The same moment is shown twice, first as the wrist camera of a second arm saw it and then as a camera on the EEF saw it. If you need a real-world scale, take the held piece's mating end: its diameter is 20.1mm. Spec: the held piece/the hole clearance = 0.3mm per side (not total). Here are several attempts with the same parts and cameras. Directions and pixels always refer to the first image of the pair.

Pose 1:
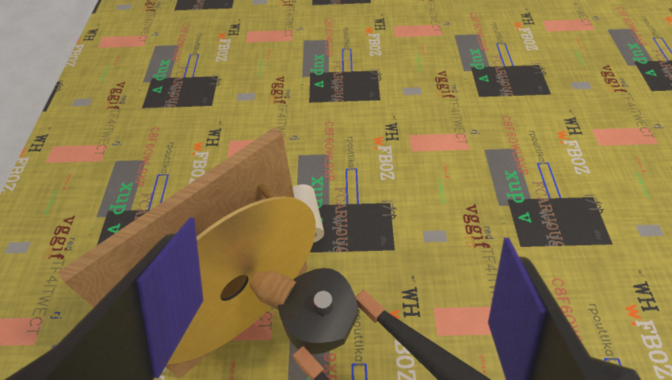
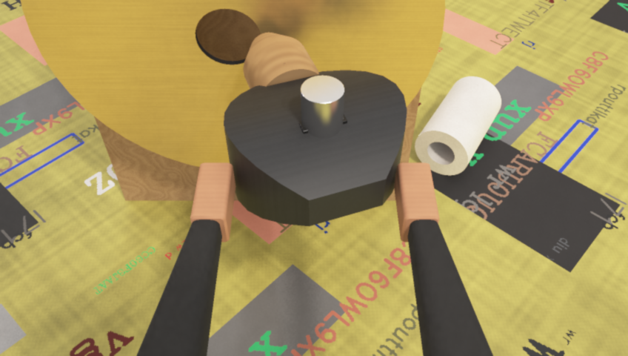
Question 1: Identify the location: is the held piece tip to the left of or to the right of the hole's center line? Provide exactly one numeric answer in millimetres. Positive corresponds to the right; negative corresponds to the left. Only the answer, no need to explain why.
11.9
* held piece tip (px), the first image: (254, 279)

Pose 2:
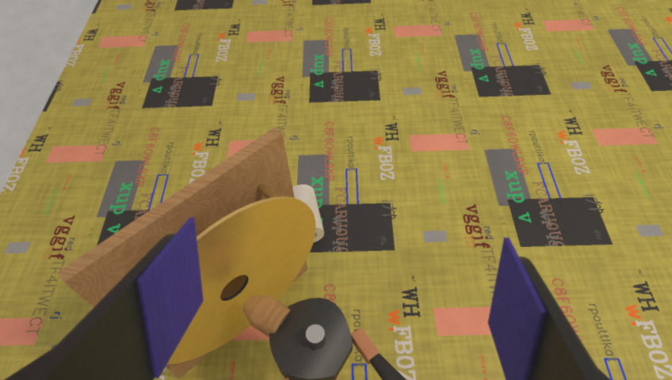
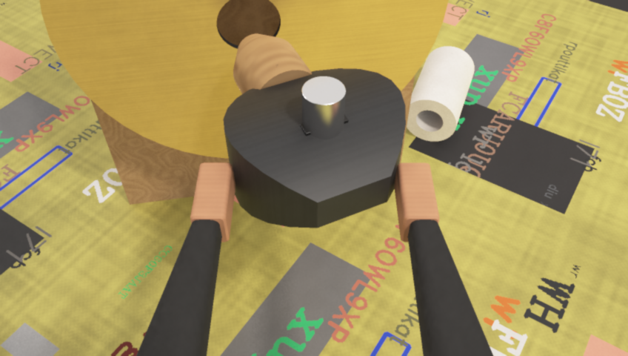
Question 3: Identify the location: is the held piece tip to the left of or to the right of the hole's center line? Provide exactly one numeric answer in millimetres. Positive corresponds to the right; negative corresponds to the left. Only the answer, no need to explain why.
0.0
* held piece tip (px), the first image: (248, 303)
